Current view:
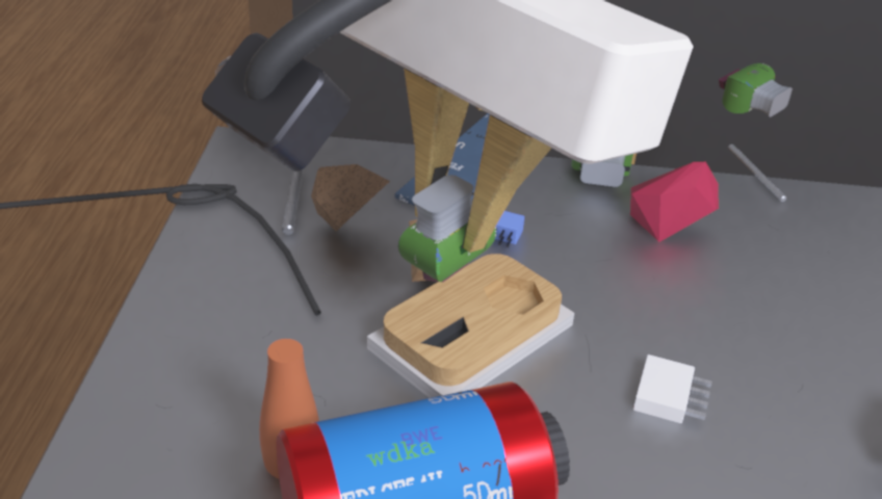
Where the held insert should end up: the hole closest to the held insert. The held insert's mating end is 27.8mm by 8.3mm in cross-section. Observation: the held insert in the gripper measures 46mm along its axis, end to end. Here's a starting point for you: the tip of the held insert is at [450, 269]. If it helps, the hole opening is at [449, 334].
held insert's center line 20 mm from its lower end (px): [447, 238]
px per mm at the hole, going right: 2.0
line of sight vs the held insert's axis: 49°
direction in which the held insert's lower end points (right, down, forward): [0.07, 0.76, 0.64]
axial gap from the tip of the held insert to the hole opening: 41 mm
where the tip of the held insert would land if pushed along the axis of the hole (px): [445, 332]
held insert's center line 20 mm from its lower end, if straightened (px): [452, 236]

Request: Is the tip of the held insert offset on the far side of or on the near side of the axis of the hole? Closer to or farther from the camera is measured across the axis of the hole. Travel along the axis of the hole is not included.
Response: far side

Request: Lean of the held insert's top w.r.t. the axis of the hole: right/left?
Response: left
